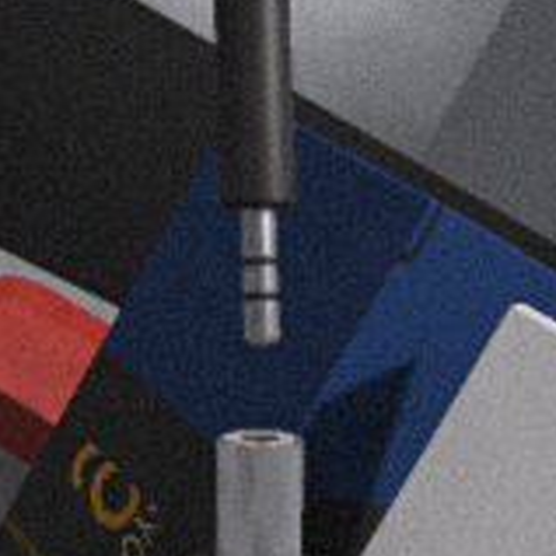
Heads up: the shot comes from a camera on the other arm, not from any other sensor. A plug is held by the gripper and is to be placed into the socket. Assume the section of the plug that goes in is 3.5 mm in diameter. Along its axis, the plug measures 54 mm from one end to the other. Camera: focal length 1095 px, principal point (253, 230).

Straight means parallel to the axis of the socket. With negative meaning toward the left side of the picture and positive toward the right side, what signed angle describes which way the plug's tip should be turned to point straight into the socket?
-3°
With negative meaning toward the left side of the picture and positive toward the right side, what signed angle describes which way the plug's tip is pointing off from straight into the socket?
+3°
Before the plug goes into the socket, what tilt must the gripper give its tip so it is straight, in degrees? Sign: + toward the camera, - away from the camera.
-6°
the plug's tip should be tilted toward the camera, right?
no
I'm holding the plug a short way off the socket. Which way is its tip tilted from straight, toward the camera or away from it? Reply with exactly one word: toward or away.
toward
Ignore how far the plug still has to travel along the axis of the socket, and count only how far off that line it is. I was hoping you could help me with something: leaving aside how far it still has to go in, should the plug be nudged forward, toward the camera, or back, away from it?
back
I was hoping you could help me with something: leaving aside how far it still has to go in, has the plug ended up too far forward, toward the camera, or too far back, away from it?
forward
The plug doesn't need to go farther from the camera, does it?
Yes, it does.
